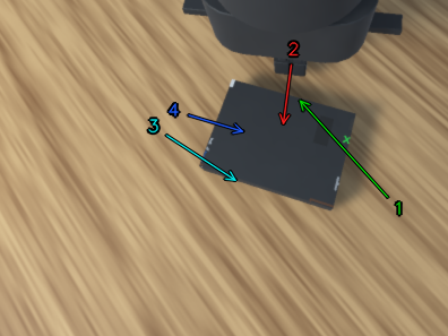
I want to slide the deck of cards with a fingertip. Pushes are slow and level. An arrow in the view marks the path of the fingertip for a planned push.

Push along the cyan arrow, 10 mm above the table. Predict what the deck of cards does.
It slides, and turns counterclockwise by about 25° (seen from above).
